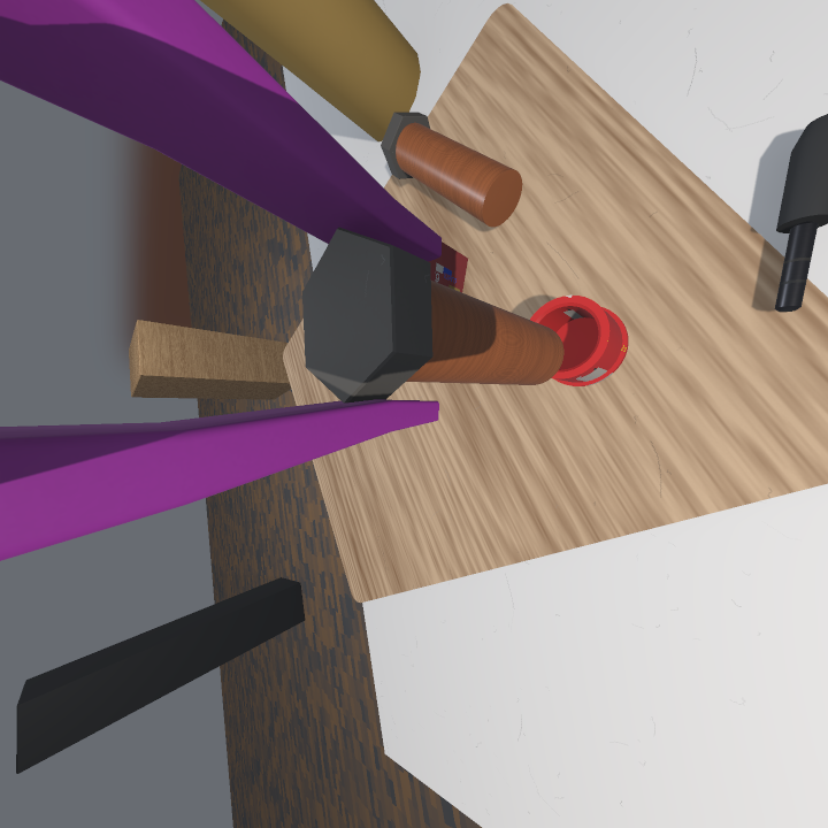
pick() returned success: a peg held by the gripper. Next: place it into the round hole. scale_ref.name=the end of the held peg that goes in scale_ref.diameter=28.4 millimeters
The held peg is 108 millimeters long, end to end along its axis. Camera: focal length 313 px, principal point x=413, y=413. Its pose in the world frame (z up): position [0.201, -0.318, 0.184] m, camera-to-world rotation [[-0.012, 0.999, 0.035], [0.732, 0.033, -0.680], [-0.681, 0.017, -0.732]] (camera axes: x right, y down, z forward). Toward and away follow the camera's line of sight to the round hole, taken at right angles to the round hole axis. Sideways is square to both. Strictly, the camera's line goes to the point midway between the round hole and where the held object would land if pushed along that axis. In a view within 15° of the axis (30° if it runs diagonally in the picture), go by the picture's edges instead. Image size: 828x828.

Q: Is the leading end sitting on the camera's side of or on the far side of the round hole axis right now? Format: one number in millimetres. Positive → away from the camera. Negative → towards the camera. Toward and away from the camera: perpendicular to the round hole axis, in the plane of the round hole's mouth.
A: 7.5
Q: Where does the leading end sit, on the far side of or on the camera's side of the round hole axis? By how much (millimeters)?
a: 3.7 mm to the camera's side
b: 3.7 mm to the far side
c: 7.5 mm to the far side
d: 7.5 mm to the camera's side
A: c
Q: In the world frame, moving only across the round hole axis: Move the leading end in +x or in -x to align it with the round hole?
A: -x
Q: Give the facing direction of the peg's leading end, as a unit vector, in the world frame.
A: [-0.04, 0.00, -1.00]
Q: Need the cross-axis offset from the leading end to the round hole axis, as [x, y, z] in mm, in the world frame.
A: [-7.5, 12.0, 0.0]
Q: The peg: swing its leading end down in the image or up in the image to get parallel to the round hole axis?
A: Down
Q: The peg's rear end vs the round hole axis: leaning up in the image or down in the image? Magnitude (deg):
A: 2° down
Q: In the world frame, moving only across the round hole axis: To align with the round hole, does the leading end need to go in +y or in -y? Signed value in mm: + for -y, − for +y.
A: -12.0
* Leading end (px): x=532, y=355
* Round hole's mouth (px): x=562, y=337
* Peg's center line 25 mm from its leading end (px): x=508, y=350
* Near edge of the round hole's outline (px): x=593, y=348
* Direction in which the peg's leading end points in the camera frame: [0.68, -0.06, 0.73]
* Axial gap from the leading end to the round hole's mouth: 3.6 mm
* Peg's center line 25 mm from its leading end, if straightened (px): x=508, y=348
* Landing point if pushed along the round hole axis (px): x=535, y=356
